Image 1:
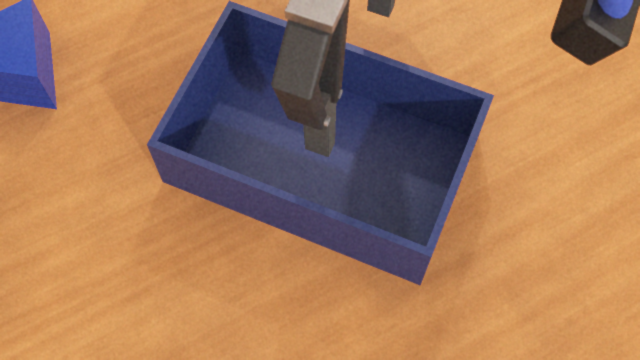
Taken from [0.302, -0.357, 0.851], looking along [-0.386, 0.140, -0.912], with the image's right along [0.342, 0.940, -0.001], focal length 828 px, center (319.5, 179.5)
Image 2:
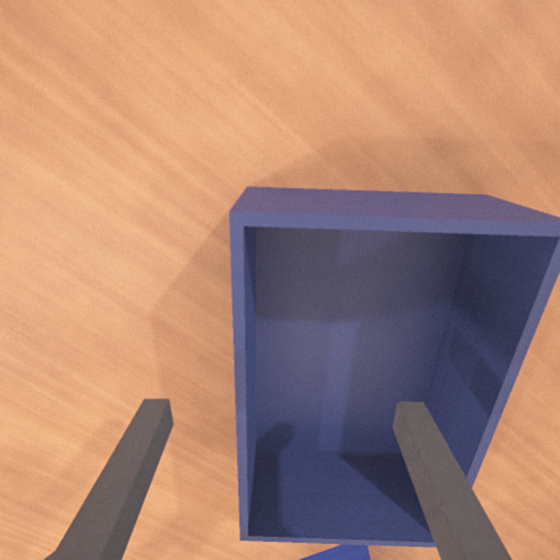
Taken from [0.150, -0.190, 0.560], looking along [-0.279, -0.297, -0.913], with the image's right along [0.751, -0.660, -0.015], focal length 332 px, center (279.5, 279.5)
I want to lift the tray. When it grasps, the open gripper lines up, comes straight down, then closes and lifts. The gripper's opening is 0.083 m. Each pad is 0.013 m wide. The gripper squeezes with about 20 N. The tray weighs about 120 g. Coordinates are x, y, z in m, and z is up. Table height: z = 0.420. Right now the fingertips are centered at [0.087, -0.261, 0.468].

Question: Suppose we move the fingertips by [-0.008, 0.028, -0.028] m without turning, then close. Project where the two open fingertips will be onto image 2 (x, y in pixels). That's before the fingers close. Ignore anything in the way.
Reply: [130, 333] and [323, 335]

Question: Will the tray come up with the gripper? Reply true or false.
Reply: true
